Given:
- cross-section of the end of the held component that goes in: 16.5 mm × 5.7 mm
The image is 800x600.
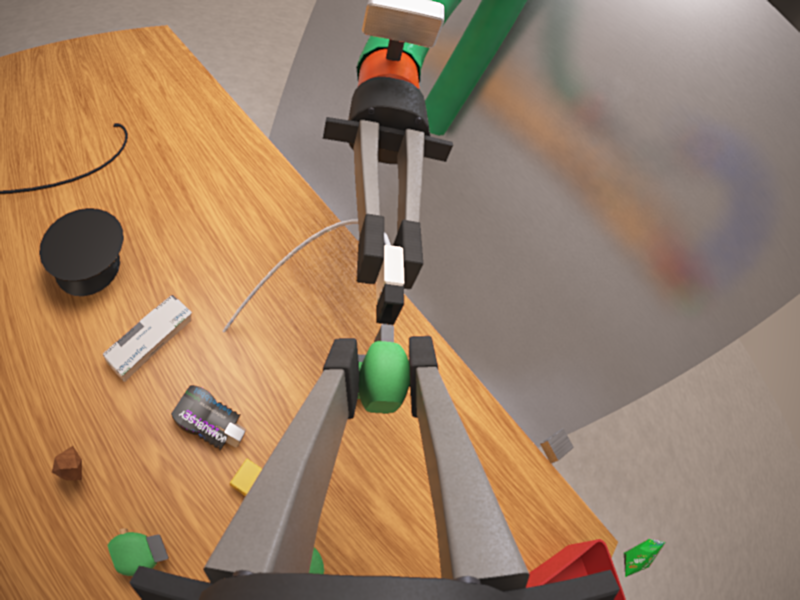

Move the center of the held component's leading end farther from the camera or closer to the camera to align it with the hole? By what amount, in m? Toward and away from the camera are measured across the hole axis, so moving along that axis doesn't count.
Farther, 0.0011 m

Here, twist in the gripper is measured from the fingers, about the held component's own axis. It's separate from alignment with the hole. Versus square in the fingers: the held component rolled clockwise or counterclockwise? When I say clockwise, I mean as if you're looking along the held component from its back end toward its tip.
Clockwise

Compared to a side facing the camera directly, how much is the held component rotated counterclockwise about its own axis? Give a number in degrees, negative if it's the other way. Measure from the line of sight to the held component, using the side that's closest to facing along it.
-13

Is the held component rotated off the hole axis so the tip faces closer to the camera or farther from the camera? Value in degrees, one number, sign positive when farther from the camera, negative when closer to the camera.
-2

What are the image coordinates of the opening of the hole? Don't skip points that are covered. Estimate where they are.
[389, 314]

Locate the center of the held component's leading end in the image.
[383, 332]

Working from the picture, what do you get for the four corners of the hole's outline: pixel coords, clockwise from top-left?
[387, 303], [401, 305], [392, 324], [378, 322]

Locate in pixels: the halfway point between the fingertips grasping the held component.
[383, 361]

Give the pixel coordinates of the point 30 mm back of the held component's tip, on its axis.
[383, 394]

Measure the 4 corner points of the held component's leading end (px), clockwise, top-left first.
[381, 324], [393, 325], [385, 340], [374, 339]

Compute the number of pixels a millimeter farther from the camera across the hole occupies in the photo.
1.1

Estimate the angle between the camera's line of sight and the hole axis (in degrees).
58°

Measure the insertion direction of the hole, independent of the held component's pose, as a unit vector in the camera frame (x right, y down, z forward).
[-0.03, -0.84, 0.55]

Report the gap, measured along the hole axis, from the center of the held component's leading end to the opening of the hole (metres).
0.0106 m

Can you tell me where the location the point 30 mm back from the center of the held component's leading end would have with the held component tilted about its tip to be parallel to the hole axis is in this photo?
[384, 393]

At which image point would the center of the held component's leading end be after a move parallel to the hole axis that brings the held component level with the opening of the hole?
[383, 313]

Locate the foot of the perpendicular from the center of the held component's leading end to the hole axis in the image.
[389, 333]
